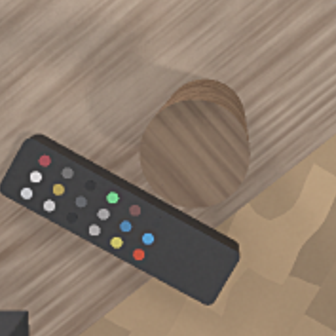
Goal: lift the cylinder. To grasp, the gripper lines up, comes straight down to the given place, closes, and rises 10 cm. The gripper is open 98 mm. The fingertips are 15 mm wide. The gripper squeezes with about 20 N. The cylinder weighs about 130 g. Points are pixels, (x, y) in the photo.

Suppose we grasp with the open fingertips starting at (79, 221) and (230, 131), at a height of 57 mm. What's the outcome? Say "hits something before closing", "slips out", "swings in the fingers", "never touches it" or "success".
hits something before closing
